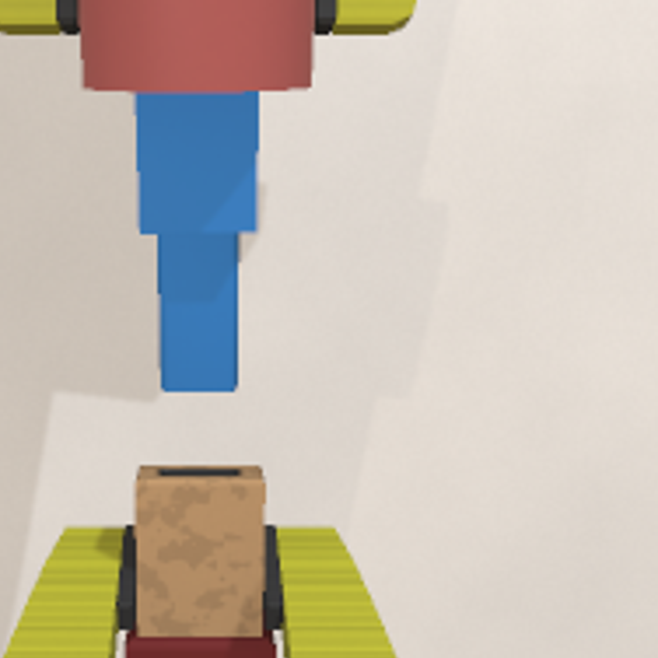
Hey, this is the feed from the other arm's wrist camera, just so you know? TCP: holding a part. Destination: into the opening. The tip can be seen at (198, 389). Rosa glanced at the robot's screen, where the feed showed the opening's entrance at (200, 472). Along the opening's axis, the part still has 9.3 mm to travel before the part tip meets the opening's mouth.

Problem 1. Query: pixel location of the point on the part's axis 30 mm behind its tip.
(197, 92)
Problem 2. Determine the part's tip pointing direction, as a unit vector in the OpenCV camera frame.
[0.00, 0.90, 0.43]
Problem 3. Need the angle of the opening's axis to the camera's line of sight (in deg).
75°
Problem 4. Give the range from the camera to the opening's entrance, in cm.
11.0 cm
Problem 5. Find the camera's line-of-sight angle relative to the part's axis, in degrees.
71°
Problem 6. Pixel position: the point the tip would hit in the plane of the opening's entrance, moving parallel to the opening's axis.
(198, 472)
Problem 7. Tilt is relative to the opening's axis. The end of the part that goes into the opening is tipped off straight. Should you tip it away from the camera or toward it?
toward
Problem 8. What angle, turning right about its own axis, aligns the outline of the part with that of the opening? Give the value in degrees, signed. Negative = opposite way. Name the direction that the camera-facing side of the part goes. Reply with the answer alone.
0
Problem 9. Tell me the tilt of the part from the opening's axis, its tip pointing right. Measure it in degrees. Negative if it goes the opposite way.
0
